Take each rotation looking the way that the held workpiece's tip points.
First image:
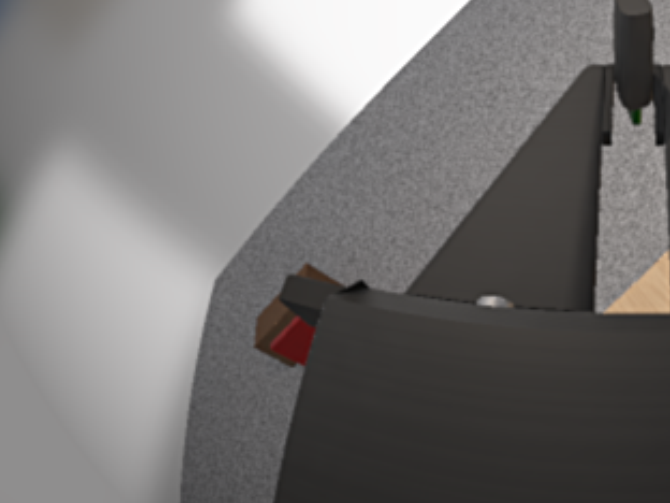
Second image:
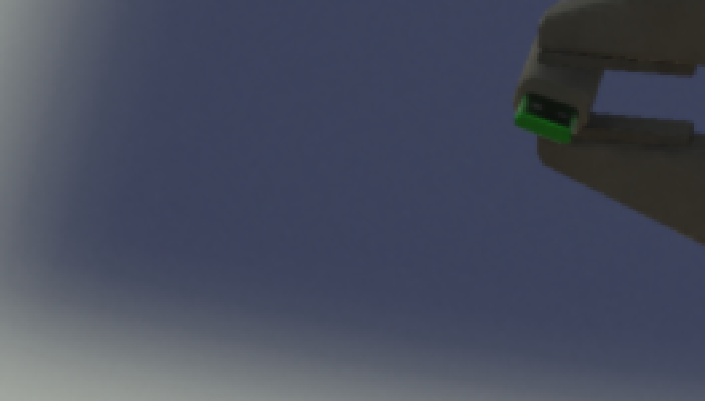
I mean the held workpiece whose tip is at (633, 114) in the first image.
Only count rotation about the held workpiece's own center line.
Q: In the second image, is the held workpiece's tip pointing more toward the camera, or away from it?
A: Toward
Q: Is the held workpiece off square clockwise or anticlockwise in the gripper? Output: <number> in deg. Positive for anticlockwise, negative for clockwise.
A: 16
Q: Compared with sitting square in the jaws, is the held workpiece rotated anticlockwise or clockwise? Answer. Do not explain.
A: Anticlockwise
